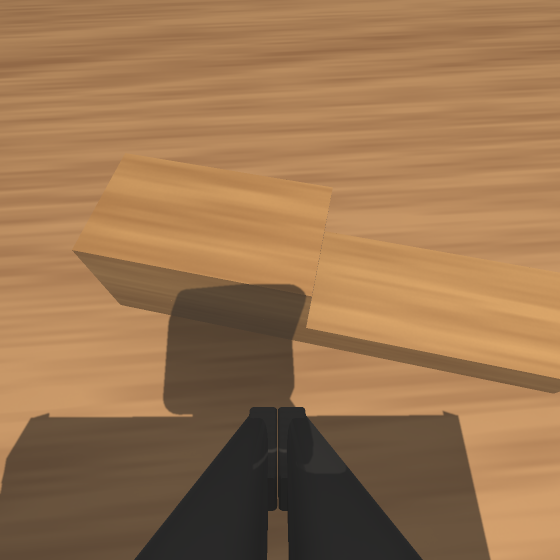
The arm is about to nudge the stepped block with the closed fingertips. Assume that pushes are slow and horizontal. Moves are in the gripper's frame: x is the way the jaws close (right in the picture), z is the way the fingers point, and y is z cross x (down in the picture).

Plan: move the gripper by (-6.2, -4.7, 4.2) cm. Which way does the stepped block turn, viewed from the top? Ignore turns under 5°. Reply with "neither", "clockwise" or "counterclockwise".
clockwise

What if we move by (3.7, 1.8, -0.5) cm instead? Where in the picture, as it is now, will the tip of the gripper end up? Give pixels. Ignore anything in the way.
(426, 497)

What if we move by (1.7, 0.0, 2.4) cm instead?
(332, 376)
